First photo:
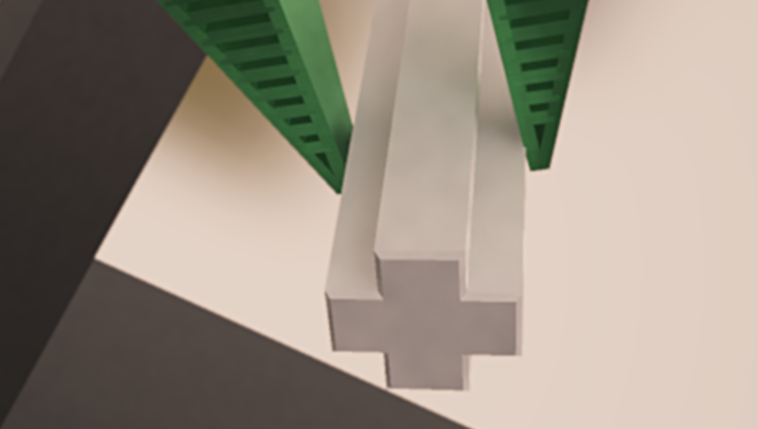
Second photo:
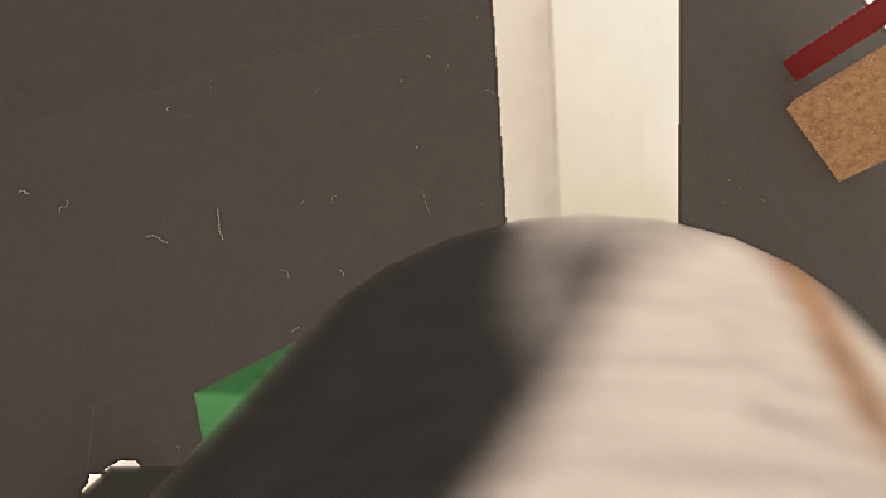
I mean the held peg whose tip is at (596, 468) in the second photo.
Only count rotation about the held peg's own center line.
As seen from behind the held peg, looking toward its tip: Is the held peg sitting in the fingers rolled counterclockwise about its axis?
yes

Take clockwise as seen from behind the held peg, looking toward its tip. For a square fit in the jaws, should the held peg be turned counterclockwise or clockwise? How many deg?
10° clockwise

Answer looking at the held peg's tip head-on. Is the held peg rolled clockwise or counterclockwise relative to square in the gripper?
clockwise

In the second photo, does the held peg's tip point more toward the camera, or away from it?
away

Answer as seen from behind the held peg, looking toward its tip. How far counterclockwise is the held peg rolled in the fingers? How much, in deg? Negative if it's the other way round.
10
